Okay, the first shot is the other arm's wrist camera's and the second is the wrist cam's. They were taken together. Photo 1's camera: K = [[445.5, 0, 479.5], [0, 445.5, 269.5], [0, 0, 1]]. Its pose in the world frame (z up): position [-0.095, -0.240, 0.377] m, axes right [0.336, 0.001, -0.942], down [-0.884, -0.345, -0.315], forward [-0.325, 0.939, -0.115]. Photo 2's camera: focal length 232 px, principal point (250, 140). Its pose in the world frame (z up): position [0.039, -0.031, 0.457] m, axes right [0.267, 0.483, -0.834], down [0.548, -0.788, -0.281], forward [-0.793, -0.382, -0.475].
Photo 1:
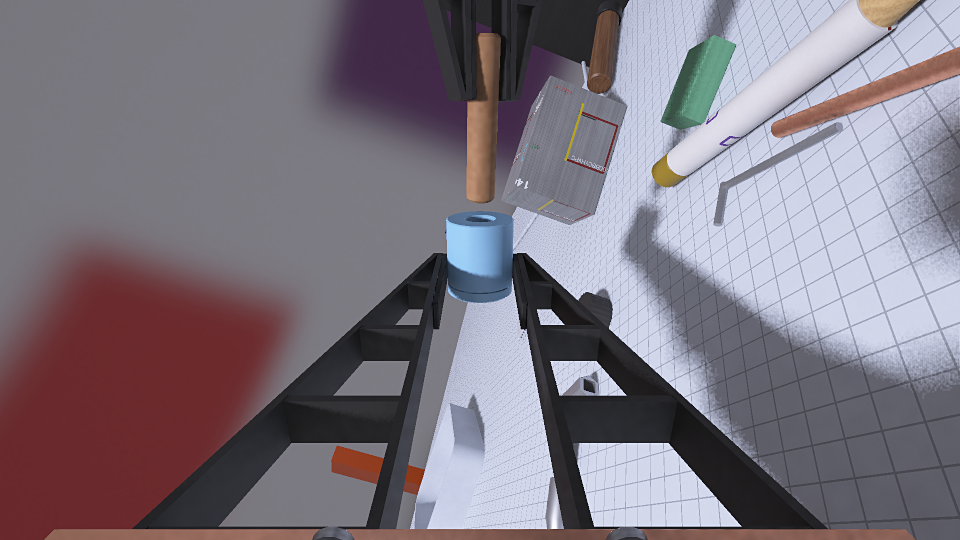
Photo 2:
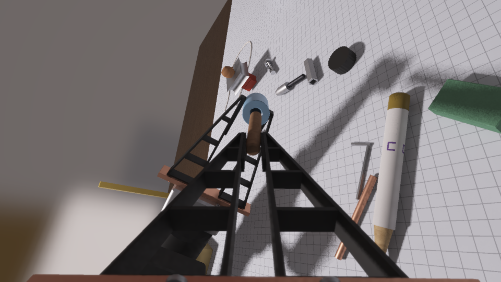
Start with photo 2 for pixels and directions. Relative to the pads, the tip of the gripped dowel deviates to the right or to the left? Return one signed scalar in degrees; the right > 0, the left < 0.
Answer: 3
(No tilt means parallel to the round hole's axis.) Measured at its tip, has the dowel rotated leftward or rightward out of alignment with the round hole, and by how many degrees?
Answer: Rightward, 2°
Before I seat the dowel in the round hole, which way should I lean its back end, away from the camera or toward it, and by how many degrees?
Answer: Toward the camera, by 6 degrees.
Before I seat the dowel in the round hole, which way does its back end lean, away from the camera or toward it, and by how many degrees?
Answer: Away from the camera, by 6 degrees.
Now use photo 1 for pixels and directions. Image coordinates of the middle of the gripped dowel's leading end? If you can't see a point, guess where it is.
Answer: (480, 199)
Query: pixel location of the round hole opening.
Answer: (479, 218)
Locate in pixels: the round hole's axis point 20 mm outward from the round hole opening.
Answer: (479, 160)
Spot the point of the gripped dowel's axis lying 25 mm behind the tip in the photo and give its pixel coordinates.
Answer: (482, 124)
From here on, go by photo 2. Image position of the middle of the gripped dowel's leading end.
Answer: (255, 116)
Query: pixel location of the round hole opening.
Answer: (255, 113)
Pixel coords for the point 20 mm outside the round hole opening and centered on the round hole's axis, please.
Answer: (255, 121)
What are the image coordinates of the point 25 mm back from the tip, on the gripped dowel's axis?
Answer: (254, 130)
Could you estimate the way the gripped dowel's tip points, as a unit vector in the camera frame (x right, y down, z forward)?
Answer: [0.06, -0.52, 0.85]
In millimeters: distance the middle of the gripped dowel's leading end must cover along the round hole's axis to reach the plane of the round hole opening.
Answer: 6.5 mm
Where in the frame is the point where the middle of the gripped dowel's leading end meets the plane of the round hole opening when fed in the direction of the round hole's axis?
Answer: (256, 113)
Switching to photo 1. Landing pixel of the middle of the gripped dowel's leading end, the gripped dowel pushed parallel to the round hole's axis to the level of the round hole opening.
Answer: (480, 218)
